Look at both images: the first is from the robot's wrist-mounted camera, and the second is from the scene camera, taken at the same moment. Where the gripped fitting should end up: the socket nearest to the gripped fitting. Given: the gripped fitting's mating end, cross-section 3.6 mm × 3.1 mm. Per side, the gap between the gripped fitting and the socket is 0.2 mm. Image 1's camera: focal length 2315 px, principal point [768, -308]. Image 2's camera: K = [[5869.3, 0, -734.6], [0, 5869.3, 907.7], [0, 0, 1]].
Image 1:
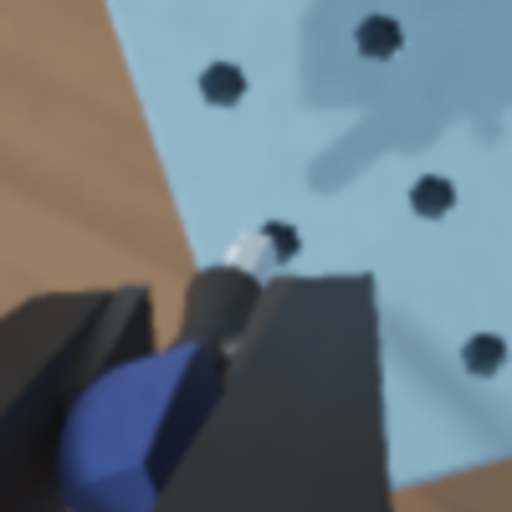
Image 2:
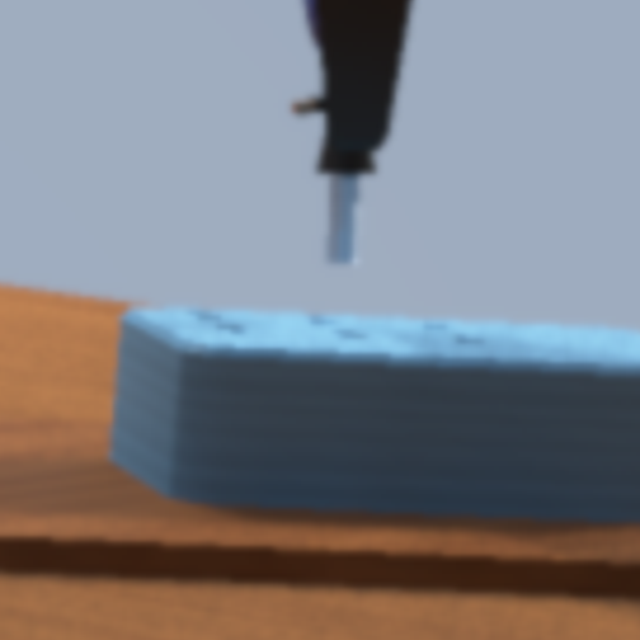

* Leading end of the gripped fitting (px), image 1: [255, 251]
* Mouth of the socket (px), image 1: [278, 244]
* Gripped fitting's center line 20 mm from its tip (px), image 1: [198, 370]
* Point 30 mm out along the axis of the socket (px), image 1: [176, 403]
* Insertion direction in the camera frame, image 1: [0.01, -0.12, 0.99]
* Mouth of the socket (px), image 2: [320, 320]
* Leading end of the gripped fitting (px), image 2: [342, 262]
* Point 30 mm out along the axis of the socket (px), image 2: [344, 55]
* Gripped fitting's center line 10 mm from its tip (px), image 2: [346, 174]
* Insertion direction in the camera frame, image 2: [-0.05, 0.98, 0.21]
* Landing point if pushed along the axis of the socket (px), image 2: [337, 321]
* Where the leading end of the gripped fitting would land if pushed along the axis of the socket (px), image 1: [275, 221]
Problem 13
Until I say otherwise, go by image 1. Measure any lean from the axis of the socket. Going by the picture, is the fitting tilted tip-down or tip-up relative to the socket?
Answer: tip-up
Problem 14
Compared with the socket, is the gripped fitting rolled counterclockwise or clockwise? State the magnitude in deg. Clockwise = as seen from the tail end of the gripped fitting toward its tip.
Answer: Hard to tell from this view: probably between 7 degrees clockwise and 21 degrees counterclockwise. I'd look again from closer, or from another side.
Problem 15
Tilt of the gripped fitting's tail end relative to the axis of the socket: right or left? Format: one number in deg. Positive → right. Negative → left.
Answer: +2
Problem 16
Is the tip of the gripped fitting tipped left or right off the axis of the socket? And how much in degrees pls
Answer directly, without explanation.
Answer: 2 degrees left
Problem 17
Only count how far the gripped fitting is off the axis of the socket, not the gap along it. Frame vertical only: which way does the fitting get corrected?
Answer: Toward the bottom
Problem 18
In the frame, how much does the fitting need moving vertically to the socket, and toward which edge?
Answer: 1.9 mm, toward the bottom edge
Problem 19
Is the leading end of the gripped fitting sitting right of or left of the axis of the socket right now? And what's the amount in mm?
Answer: 0.2 mm left
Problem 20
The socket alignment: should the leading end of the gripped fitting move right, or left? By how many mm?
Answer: 0.2 mm right
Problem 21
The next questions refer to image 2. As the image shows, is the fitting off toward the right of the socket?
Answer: Yes
